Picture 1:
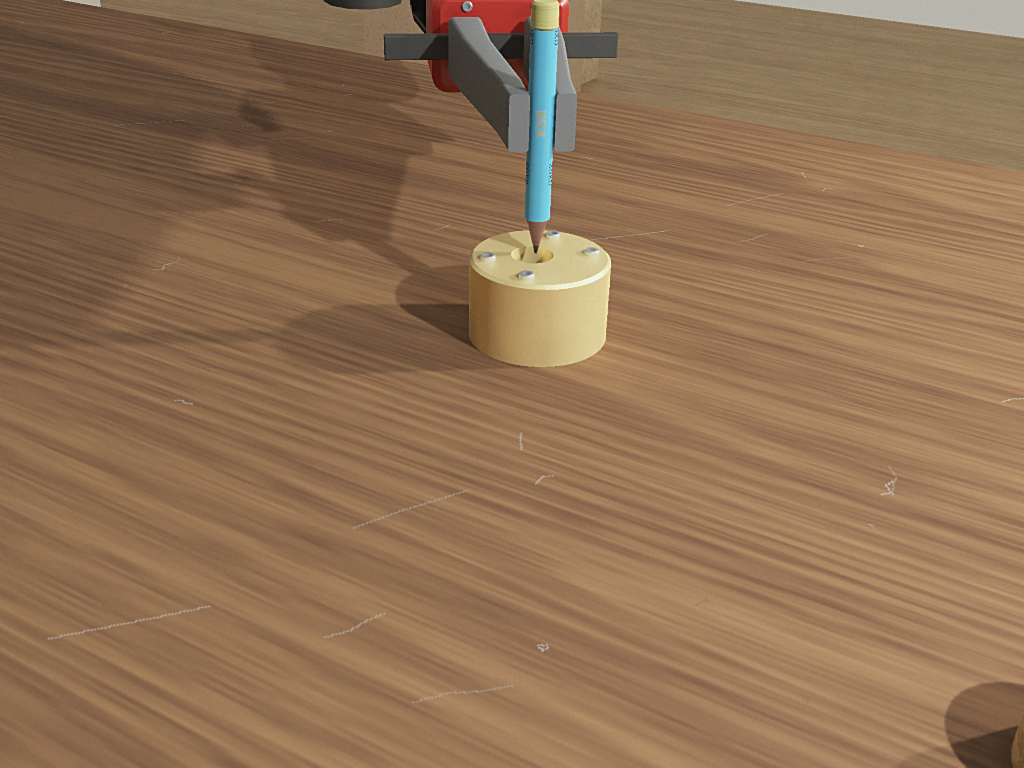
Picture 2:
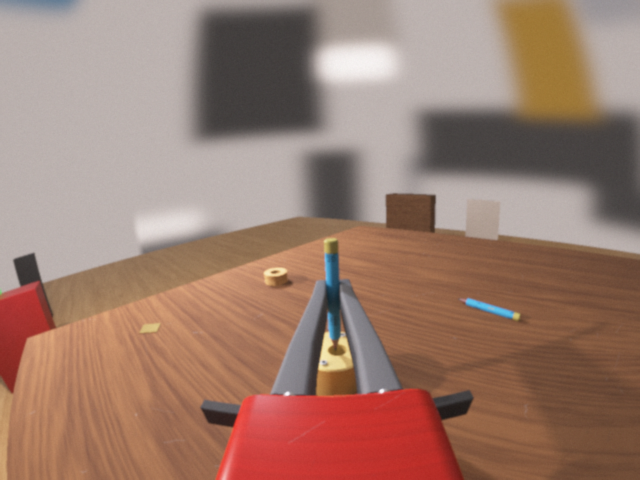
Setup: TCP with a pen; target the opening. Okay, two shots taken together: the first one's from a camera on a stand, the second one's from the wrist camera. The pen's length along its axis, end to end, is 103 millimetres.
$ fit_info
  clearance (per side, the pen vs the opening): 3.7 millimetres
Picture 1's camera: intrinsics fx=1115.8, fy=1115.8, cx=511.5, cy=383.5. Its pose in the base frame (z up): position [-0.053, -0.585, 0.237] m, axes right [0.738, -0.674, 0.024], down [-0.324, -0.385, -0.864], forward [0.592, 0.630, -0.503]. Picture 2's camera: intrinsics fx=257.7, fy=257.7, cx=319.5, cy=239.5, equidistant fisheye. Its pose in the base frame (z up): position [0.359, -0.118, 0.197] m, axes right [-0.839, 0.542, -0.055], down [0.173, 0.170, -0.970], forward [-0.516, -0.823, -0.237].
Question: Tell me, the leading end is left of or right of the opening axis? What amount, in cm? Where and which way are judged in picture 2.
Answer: left, 0.16 cm
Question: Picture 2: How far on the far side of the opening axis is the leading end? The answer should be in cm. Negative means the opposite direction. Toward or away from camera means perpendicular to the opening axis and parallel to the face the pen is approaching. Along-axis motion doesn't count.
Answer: -0.11
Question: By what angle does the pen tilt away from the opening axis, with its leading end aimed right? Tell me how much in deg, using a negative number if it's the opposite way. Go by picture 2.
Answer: 0
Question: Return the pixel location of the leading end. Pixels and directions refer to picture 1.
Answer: (535,253)
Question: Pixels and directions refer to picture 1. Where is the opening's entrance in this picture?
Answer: (532,254)
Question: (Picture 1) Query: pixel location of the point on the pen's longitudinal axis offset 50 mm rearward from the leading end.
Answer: (540,138)
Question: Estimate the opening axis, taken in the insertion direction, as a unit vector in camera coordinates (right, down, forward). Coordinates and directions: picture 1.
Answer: [-0.02, 0.86, 0.50]
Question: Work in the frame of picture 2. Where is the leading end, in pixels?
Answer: (335,350)
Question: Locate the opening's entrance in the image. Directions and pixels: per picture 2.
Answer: (337,349)
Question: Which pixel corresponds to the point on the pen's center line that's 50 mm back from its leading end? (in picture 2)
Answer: (333,302)
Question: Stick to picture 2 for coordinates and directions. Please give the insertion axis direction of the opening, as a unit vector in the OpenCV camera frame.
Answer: [0.05, 0.97, 0.24]
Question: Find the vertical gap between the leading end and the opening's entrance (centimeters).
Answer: 0.02 cm
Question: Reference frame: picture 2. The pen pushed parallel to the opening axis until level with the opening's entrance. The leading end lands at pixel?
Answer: (335,350)
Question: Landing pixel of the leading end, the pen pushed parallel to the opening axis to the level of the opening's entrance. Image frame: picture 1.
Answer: (535,253)
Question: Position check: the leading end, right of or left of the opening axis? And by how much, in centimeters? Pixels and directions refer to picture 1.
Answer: right, 0.14 cm
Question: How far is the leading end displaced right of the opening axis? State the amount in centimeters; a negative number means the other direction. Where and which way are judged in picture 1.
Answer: 0.14
